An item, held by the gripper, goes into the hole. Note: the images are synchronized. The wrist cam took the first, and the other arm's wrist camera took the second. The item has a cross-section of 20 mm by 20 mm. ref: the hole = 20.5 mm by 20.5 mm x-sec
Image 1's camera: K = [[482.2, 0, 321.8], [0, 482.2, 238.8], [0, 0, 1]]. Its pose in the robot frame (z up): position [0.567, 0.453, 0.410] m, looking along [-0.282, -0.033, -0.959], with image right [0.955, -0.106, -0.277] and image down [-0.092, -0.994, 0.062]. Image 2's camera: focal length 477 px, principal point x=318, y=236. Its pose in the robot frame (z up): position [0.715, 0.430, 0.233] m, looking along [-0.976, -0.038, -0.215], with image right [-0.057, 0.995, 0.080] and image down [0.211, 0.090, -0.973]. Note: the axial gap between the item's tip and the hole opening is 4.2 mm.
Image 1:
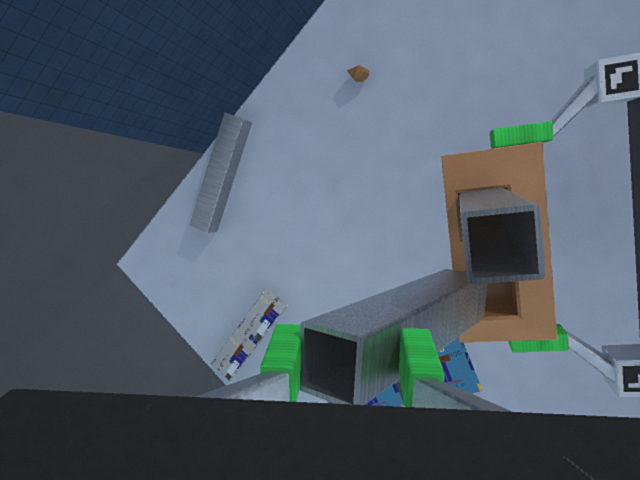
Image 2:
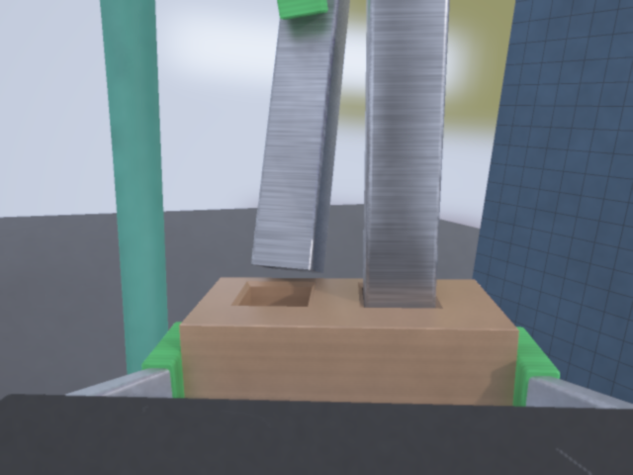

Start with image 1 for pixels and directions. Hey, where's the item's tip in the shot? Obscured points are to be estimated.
x=463, y=293
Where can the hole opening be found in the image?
x=491, y=295
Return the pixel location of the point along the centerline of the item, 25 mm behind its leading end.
x=442, y=304
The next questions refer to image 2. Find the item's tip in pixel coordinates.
x=288, y=269
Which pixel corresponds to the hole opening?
x=276, y=292
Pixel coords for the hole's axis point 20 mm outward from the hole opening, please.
x=274, y=229
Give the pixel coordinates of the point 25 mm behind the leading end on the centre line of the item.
x=296, y=195
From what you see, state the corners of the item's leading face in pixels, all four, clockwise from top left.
x=249, y=264, x=311, y=269, x=324, y=273, x=269, y=268
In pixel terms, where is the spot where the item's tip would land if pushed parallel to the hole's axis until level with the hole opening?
x=289, y=281
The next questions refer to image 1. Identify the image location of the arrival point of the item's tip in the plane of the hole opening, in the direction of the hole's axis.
x=463, y=291
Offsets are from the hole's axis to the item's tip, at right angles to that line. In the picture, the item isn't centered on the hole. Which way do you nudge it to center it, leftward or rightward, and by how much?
Rightward, 12.3 mm
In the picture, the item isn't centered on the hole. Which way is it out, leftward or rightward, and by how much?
Leftward, 12.3 mm
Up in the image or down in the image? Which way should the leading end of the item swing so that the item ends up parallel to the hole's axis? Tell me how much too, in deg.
up, 2 deg
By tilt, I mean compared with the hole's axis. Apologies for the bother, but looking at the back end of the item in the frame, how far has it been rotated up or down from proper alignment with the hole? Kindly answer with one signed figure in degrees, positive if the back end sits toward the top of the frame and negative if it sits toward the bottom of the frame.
+2°
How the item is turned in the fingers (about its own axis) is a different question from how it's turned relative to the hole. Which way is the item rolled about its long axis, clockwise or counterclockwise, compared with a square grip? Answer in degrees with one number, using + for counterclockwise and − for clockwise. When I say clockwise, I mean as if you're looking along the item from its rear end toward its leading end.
-2
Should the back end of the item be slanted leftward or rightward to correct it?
It should be slanted rightward.
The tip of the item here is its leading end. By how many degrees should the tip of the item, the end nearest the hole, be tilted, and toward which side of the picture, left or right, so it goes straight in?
20° to the left
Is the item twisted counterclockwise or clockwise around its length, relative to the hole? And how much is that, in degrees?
clockwise, 10 deg
